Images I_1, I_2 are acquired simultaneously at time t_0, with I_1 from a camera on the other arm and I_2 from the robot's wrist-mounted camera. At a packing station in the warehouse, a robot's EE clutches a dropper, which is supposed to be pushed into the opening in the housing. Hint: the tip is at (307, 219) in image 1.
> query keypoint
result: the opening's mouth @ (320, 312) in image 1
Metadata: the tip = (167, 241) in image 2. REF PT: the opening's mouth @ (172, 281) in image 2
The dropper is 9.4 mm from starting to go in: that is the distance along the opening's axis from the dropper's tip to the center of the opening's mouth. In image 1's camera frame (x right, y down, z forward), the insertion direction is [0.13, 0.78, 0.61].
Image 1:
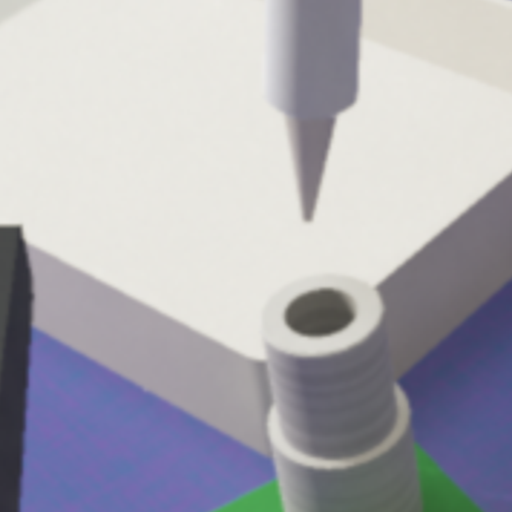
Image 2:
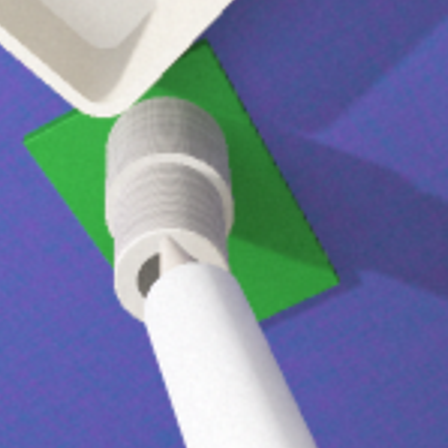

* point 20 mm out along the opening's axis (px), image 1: (305, 221)
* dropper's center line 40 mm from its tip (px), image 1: (313, 12)
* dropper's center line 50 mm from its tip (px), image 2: (229, 394)
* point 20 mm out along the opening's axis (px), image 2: (174, 345)
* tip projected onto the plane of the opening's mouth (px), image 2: (166, 212)
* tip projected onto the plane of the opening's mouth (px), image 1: (314, 261)
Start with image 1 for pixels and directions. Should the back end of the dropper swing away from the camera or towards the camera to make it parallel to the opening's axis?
towards
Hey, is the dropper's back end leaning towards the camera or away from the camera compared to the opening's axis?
away
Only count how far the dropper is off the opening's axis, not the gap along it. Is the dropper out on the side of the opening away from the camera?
Yes
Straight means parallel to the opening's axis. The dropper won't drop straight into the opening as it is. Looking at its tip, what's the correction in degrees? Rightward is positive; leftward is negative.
+9°
